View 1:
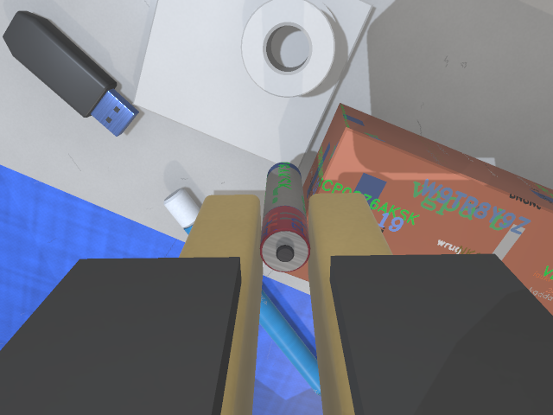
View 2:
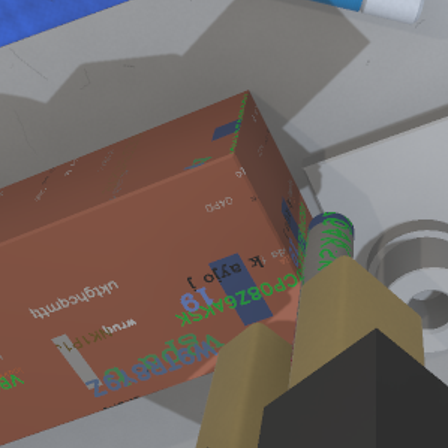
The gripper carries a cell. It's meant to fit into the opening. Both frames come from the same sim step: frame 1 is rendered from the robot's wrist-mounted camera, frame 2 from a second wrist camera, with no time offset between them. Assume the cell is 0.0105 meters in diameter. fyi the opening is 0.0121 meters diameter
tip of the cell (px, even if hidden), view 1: (284, 177)
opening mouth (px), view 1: (287, 49)
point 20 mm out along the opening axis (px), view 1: (281, 54)
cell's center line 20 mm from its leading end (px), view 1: (284, 204)
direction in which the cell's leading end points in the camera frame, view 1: [0.01, -0.41, 0.91]
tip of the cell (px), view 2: (331, 230)
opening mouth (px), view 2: (430, 312)
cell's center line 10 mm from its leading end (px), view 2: (328, 256)
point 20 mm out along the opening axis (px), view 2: (441, 365)
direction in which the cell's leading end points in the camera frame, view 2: [0.01, -0.53, 0.85]
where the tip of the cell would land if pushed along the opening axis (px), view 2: (331, 220)
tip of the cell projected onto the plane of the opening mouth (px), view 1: (285, 173)

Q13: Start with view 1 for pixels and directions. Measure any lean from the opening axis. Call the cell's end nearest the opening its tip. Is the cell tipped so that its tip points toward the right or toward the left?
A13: Its tip points toward the left.

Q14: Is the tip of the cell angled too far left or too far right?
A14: Too far left

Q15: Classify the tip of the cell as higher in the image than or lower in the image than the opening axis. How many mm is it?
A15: lower, 36.3 mm

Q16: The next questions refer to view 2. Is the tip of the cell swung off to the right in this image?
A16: Yes.

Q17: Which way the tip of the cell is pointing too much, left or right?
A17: It points too much to the right.

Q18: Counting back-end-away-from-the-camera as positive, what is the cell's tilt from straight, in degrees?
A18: 3 degrees
